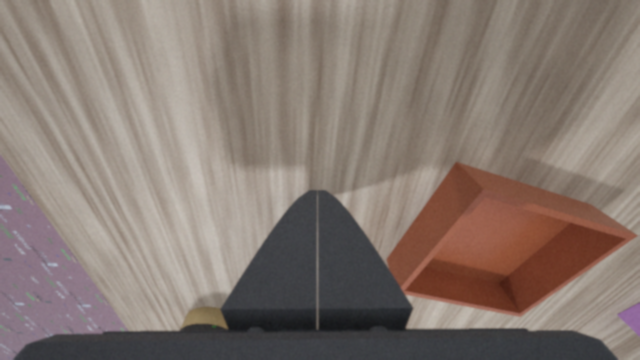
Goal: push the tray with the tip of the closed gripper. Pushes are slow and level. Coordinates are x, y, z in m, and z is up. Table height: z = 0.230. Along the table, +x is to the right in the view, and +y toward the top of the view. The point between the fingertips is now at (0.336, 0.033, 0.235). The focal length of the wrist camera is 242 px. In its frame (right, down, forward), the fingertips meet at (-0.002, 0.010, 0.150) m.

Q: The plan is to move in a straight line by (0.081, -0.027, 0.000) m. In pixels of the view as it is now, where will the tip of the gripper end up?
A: (435, 227)

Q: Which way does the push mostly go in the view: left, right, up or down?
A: right

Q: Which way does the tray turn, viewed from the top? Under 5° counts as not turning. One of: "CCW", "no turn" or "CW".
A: no turn
